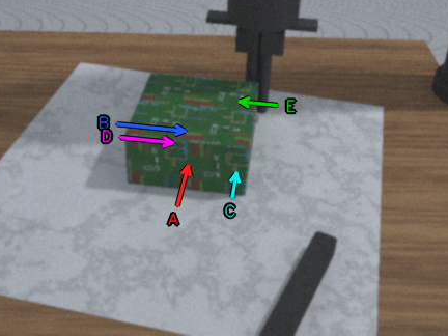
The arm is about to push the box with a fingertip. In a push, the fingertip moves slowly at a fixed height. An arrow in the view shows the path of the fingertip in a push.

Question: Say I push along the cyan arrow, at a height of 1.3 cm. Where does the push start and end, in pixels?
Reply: From [232, 197] to [236, 173]

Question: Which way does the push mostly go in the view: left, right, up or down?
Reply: up

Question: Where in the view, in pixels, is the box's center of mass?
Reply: [195, 131]

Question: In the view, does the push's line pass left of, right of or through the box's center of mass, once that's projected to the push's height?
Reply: Right of it

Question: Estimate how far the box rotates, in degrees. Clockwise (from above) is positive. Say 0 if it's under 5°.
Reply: -12
